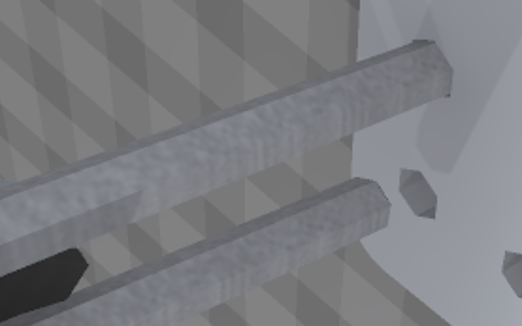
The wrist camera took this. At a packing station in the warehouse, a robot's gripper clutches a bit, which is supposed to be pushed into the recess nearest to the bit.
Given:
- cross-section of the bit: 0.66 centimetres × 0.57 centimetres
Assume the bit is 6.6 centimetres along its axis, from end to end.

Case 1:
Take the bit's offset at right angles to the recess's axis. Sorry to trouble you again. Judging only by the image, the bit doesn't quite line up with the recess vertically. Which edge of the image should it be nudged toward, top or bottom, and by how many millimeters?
Bottom, 1.4 mm
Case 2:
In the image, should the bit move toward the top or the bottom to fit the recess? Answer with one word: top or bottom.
bottom
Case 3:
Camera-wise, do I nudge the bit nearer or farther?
farther
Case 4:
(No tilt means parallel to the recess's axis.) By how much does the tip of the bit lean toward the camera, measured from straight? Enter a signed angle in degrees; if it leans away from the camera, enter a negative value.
-2°
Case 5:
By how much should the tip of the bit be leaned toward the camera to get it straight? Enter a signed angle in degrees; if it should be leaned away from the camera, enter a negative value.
2°
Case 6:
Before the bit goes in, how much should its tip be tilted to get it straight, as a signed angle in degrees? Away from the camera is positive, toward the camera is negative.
-2°
